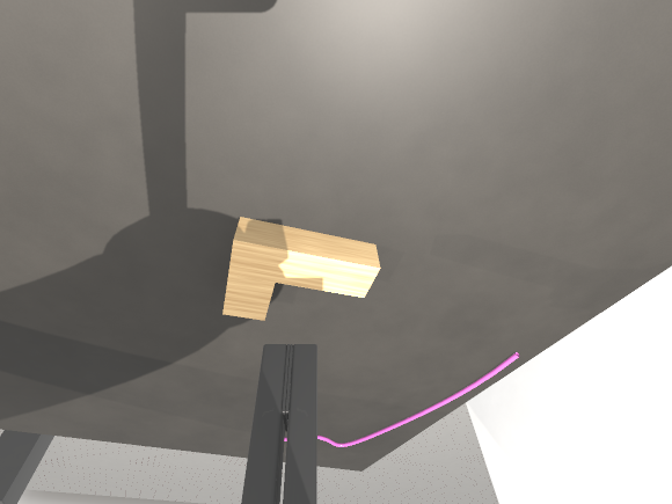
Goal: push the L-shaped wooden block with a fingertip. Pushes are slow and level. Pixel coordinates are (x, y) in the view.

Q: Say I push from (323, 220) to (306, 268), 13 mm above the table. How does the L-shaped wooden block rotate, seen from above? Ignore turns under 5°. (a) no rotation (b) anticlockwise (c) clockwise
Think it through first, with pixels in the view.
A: In the view, it goes mostly down.
The center of mass is at (286, 268).
The push's line passes right of the center of mass.
Pushing down, right of the center of mass, turns it clockwise.
Answer: c
